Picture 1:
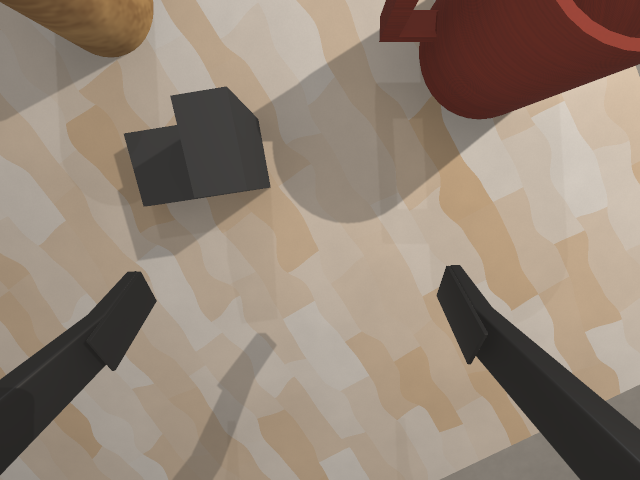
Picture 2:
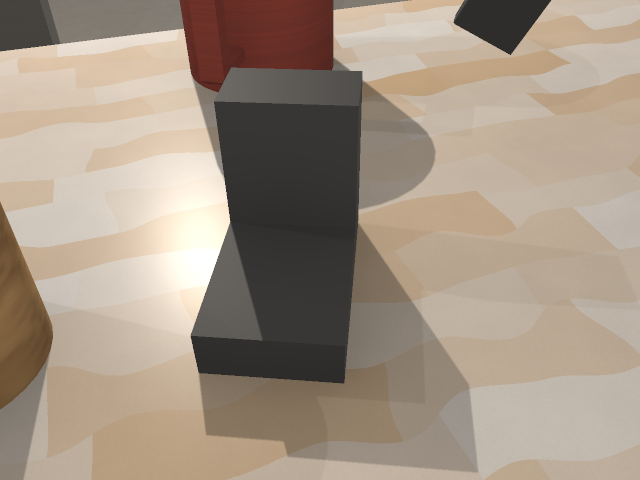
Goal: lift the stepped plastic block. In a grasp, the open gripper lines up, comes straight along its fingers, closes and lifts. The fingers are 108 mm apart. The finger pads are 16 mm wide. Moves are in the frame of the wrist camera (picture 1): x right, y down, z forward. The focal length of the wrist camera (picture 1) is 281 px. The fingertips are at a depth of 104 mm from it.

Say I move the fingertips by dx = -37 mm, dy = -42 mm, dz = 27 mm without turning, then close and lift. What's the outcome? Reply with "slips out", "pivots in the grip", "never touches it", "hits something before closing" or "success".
success

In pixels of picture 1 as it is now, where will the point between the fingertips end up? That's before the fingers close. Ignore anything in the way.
(219, 185)

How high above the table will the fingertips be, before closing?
53 mm
